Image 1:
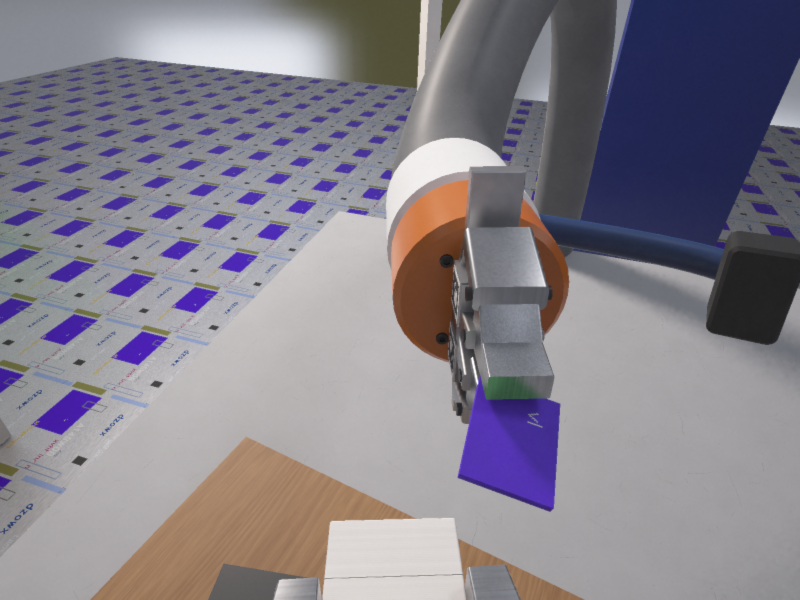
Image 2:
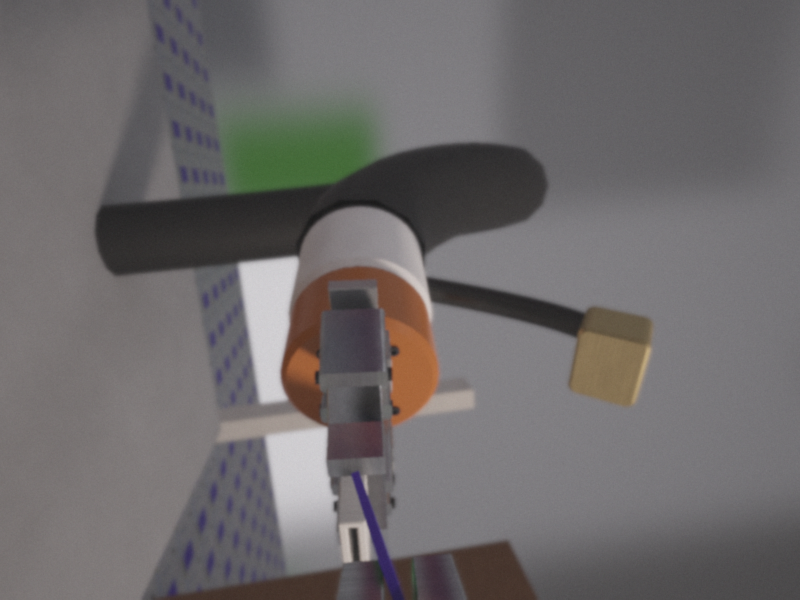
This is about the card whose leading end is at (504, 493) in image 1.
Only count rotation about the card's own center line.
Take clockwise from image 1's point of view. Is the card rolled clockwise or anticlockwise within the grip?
Clockwise
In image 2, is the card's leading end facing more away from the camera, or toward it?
Away
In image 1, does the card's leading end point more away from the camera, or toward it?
Toward
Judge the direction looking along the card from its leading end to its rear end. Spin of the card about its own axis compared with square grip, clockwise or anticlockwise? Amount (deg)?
14.3 deg clockwise
